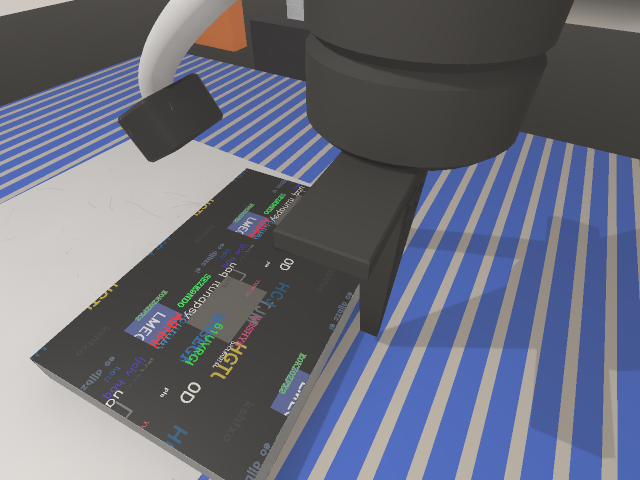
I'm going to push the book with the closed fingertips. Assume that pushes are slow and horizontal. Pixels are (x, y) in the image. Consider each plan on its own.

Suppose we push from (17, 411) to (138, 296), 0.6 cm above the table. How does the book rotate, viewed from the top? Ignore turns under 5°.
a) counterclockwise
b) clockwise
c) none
b

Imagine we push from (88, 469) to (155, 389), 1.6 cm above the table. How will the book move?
It slides along with almost no turn.

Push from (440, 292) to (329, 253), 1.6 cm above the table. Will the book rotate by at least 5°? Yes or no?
Yes

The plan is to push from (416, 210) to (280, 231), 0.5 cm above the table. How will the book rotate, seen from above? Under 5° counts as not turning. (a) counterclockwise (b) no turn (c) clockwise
a

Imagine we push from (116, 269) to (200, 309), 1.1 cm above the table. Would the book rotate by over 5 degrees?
Yes.

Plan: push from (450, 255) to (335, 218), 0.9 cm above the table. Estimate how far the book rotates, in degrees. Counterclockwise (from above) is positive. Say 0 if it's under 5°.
18
